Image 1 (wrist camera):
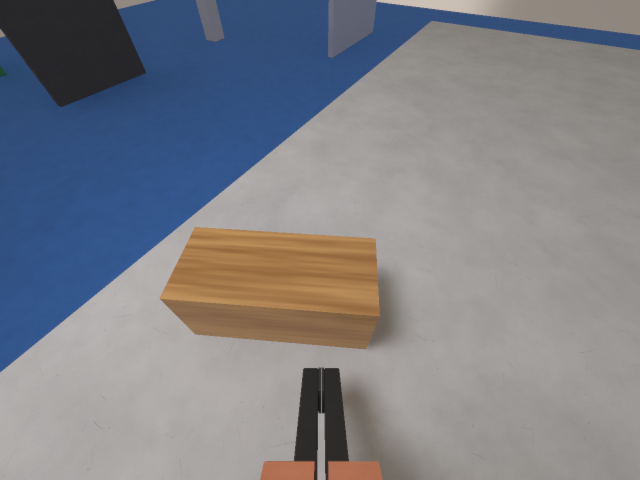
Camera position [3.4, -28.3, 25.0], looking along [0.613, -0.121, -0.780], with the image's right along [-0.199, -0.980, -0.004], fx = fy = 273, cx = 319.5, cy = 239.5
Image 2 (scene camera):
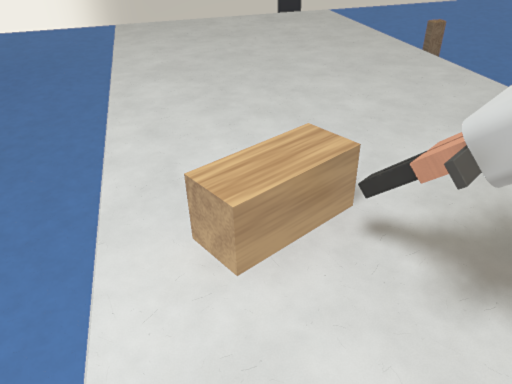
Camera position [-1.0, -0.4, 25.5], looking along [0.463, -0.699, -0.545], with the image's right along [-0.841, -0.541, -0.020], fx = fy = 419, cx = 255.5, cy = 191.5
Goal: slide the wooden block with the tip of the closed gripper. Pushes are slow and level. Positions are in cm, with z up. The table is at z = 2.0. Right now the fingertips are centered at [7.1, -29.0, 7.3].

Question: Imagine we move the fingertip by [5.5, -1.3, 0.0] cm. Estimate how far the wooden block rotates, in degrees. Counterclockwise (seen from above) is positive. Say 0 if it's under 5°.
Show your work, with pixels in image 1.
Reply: The push goes from [321, 377] to [323, 291].
In image 1, it goes mostly up.
The center of mass is at [281, 288]. Projected to the push's height, it's at [278, 275].
The push's line passes right of the center of mass.
Pushing up, right of the center of mass, turns it counterclockwise.
Answer: 16

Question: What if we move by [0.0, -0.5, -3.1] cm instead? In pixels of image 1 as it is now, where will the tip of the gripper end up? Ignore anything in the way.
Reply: [328, 386]

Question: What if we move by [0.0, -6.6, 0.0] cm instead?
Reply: [425, 354]
